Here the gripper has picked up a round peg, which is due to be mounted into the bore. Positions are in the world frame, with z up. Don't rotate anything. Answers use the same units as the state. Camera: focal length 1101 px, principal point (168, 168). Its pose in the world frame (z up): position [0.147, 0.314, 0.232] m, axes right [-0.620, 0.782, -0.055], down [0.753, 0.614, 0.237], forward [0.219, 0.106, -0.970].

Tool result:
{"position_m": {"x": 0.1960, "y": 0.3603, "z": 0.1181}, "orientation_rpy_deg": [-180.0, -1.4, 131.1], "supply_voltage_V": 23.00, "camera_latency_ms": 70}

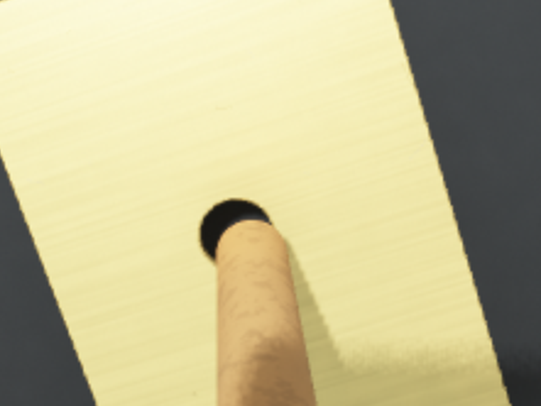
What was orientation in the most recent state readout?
[-180.0, -1.4, 131.1]

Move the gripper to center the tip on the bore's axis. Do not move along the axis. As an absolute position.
{"x": 0.1980, "y": 0.3582, "z": 0.1181}
